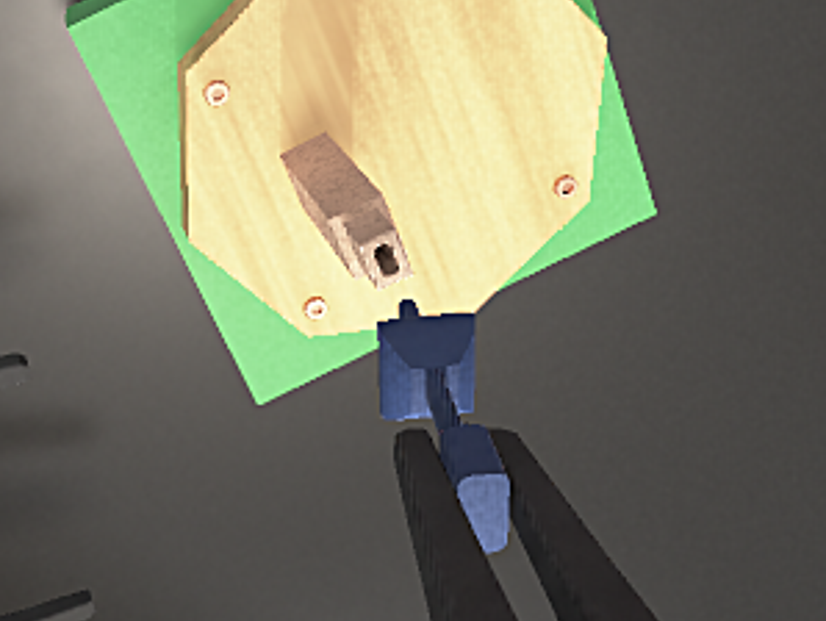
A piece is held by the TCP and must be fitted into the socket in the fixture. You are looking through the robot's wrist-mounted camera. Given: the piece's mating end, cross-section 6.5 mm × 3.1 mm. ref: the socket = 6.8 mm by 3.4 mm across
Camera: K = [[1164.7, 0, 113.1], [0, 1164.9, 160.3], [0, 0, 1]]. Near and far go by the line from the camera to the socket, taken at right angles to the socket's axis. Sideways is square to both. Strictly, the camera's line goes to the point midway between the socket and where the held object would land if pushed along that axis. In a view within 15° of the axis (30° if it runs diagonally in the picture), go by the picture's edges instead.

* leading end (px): (406, 313)
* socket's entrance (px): (387, 260)
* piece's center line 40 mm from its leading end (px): (467, 475)
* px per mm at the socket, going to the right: 5.5
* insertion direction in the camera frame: [-0.14, -0.36, 0.92]
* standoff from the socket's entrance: 13.8 mm
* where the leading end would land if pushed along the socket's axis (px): (379, 278)
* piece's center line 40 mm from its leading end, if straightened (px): (509, 447)
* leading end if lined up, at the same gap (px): (415, 295)
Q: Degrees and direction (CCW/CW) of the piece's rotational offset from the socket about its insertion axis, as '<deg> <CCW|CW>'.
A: 17 CW
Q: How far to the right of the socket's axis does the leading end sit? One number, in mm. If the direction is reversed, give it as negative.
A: -3.1
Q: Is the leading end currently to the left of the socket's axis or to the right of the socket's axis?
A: left
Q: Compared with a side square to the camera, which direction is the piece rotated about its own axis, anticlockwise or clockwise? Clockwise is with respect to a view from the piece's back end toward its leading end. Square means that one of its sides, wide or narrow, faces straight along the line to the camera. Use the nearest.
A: clockwise
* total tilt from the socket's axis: 10°
